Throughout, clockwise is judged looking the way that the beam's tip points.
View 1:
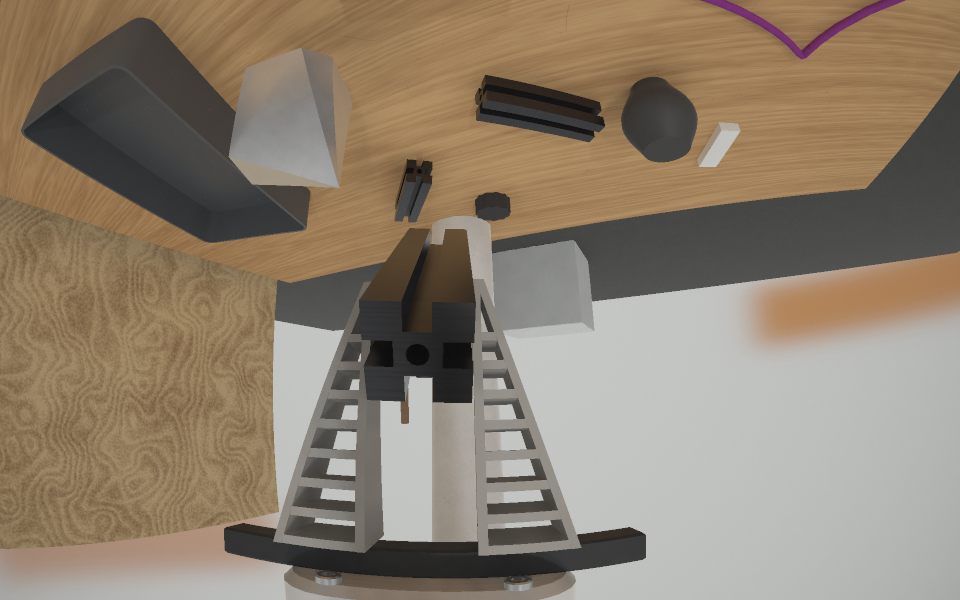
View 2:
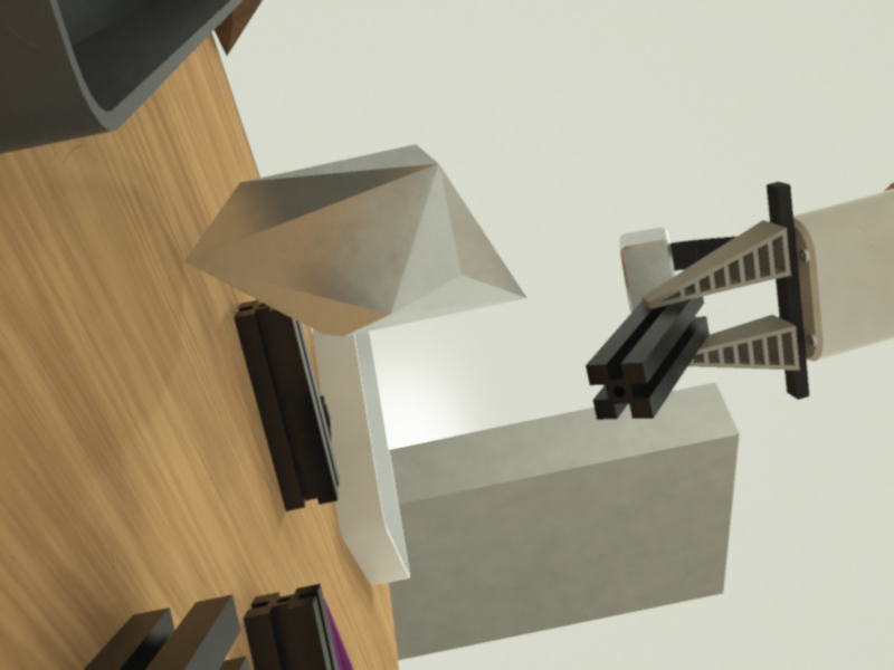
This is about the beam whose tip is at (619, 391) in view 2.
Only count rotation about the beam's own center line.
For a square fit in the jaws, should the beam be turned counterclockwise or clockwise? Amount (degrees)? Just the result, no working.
2.9° counterclockwise
